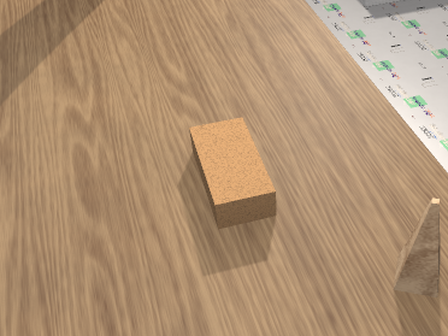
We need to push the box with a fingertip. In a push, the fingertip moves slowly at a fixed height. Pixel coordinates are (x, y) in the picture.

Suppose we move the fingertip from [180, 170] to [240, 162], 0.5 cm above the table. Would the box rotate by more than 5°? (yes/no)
yes
